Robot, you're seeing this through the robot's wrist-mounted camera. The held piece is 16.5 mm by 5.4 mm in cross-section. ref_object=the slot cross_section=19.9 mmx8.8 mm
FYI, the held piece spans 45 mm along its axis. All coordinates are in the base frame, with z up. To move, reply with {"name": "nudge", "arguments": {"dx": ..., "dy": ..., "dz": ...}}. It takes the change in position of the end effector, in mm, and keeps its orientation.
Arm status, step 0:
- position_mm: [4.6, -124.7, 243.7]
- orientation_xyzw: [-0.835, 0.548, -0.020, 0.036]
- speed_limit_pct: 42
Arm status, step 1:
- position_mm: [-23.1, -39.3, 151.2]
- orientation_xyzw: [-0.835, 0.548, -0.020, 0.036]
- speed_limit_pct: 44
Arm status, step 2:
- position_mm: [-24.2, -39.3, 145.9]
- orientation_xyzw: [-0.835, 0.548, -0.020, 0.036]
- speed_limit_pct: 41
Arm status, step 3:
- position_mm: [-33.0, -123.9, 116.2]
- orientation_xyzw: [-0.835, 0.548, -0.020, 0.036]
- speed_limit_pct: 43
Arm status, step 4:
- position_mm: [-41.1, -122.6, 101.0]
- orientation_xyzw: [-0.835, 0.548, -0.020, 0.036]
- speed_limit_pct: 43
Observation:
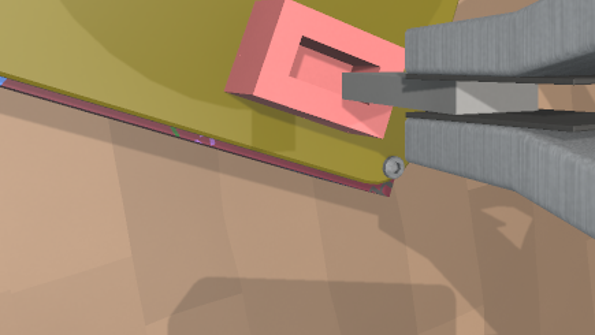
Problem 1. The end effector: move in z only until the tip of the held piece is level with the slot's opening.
{"name": "nudge", "arguments": {"dx": 0.0, "dy": 0.0, "dz": -6.6}}
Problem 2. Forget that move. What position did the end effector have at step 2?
[-24.2, -39.3, 145.9]
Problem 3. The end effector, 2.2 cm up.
{"name": "nudge", "arguments": {"dx": 0.0, "dy": 0.0, "dz": 22.0}}
